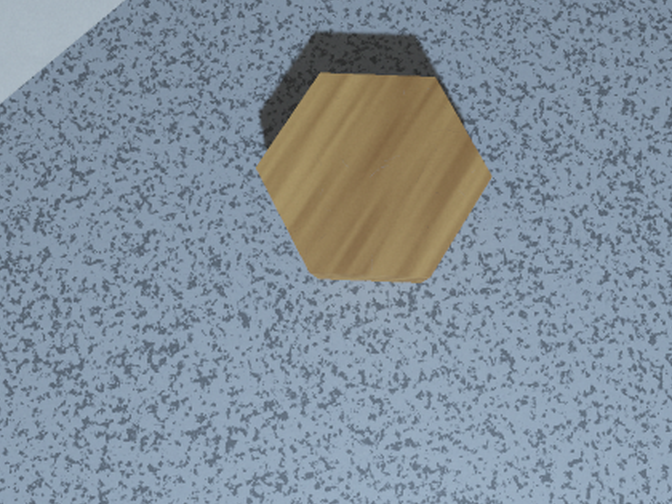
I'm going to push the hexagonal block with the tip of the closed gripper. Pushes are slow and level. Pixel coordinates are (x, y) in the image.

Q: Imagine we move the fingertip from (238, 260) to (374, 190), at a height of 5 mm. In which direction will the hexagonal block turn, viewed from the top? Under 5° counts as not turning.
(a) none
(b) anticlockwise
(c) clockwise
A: a
